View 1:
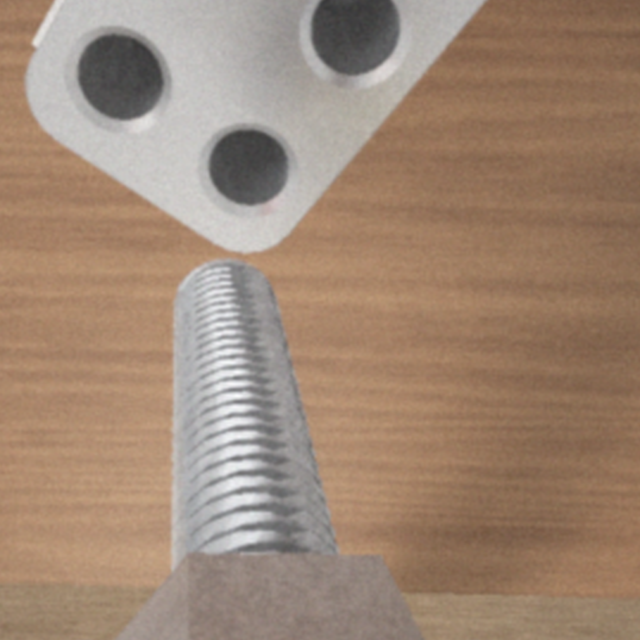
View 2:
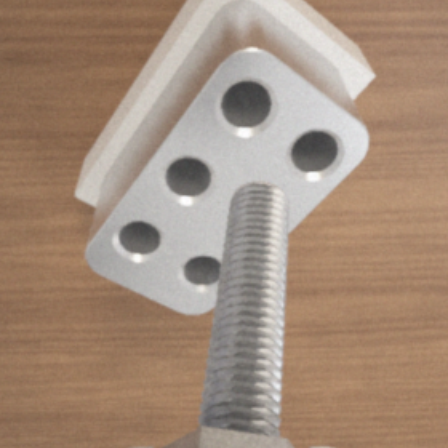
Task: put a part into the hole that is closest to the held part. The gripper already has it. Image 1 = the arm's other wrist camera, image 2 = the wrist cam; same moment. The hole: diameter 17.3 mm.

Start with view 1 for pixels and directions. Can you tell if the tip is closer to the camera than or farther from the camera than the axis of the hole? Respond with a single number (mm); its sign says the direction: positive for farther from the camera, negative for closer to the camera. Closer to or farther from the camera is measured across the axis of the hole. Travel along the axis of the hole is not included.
-1.1

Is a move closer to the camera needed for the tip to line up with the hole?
No

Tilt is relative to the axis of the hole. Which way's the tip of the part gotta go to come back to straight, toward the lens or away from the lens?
Toward

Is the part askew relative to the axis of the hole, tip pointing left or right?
Left

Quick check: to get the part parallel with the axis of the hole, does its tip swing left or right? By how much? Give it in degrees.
7 degrees right
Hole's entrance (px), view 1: (248, 172)
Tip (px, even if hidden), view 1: (225, 303)
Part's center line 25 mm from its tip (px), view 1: (235, 384)
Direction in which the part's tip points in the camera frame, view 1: [-0.10, -0.47, 0.87]
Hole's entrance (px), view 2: (246, 107)
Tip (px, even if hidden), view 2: (259, 202)
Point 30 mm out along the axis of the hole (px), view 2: (253, 153)
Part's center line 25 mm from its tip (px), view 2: (253, 273)
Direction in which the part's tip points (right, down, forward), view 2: [0.10, -0.75, 0.65]
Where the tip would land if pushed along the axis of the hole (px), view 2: (246, 111)
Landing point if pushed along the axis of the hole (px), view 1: (248, 167)
